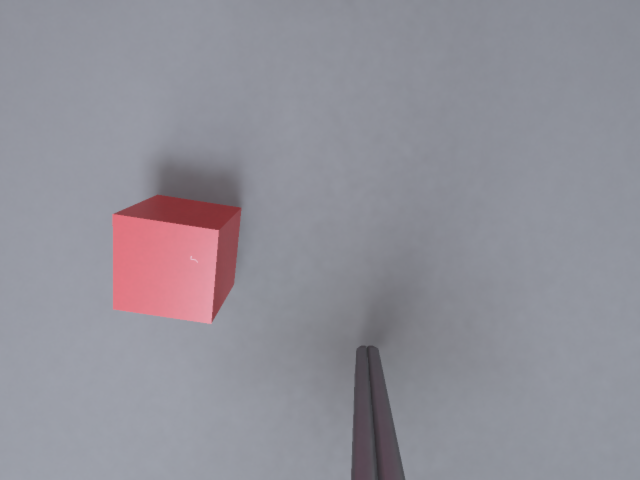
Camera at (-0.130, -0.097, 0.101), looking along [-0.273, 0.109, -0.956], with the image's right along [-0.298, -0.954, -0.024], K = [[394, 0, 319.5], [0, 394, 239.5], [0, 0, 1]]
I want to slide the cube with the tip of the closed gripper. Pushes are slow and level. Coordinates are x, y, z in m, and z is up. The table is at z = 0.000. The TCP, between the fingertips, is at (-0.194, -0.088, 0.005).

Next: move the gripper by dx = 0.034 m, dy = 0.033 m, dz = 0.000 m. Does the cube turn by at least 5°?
Yes.

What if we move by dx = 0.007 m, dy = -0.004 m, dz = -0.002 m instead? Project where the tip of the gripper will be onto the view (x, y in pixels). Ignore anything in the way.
(371, 327)
